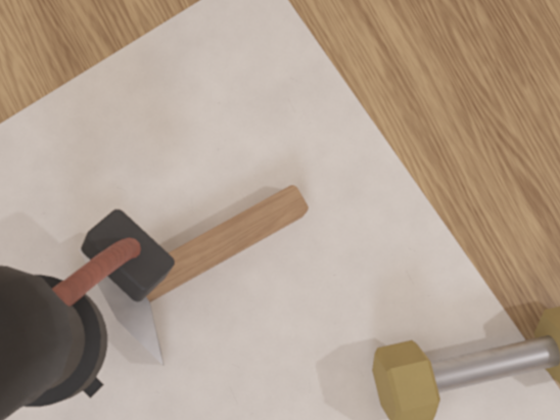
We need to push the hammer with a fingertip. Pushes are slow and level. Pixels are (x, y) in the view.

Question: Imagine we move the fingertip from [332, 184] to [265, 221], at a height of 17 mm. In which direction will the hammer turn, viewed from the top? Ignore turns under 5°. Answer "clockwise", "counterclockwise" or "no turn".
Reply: no turn
